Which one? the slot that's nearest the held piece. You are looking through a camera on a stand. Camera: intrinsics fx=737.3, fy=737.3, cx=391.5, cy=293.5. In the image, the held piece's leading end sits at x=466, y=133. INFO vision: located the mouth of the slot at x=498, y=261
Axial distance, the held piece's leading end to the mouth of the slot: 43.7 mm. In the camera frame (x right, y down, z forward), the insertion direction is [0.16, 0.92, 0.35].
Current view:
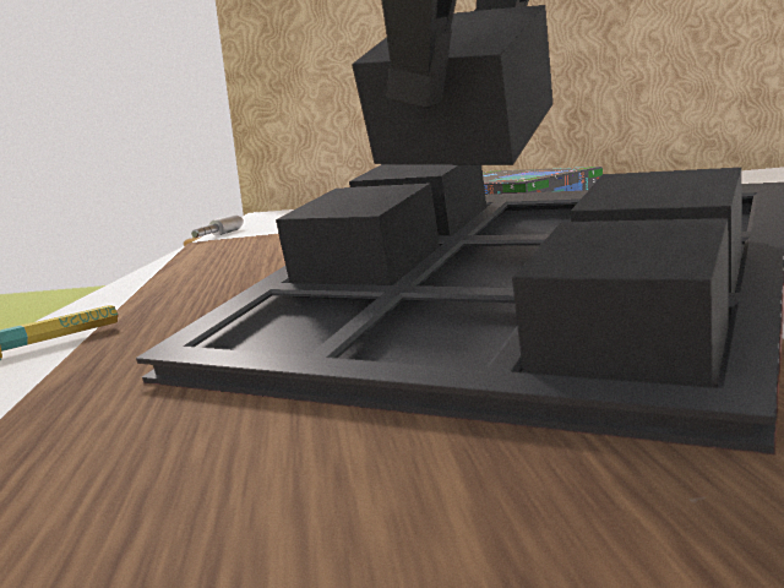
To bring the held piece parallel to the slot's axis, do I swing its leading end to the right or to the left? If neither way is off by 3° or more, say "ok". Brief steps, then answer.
Leading end at x=466, y=133
20 mm back along its center line: x=455, y=62
If it were straight, that would be at x=456, y=59
The difference has a component of 1.3 px to the left
At about 3.79 px/mm, that's 1.3 / 3.79 = 0.3 mm
Its tail end leans asin(0.3 / 20) = 1° that way, so its leading end points to the right
Answer: ok
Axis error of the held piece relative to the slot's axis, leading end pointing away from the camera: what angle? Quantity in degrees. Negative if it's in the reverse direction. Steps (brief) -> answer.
If it were straight, the held piece would be seen about 81° from end-on
It's seen about 68° from end-on
Its tail end leans 81 - 68 = 13° nearer to the camera, so its leading end points further from the camera
Answer: 13
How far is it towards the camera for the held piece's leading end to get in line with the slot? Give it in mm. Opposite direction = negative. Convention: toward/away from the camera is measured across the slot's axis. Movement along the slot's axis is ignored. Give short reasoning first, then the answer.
Leading end at x=466, y=133, slot at x=498, y=261
Gap along the axis ≈ 43.7 mm
Pushed straight in, it lands at x=484, y=280
Its miss has a component of 16.5 px nearer to the camera
Scale that way ≈ 1.09 px/mm
Offset = 16.5 / 1.09 = 15.1 mm
Answer: -15.1
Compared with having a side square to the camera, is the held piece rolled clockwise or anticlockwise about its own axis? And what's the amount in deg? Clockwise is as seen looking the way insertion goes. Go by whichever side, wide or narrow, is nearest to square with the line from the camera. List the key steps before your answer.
Across its leading end, its midline runs from x=403, y=134 to x=534, y=133
Square to the camera, that would run from x=397, y=145 to x=536, y=121
So it's rolled about 23° clockwise
Answer: 23° clockwise
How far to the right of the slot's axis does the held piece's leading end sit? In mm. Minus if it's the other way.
-5.0
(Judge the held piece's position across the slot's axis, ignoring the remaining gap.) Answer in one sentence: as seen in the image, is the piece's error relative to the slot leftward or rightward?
Its error is leftward.
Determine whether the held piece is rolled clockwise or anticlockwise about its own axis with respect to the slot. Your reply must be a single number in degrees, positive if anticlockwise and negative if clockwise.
0
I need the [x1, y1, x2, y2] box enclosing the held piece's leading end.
[374, 104, 553, 165]
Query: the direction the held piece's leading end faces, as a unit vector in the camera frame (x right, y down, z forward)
[0.19, 0.82, 0.54]
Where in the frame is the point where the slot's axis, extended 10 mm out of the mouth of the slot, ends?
x=495, y=231
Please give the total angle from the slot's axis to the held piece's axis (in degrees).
13
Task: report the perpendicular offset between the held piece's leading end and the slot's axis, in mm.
16.0
